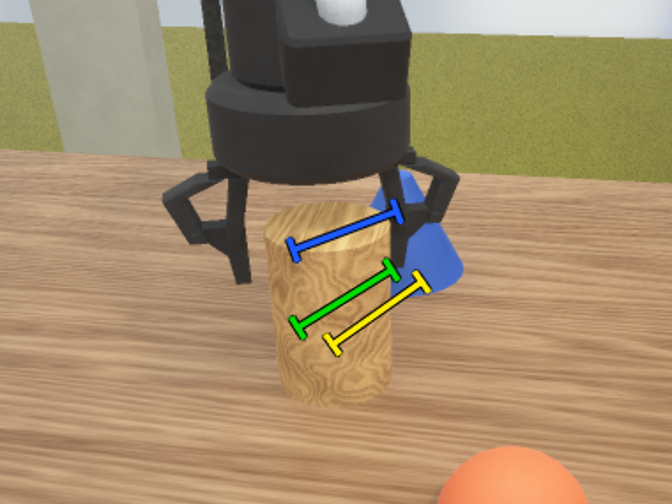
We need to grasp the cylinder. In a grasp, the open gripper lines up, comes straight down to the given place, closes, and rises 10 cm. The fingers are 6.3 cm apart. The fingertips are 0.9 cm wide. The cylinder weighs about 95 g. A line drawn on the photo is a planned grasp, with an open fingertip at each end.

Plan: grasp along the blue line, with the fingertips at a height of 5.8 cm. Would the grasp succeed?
No.
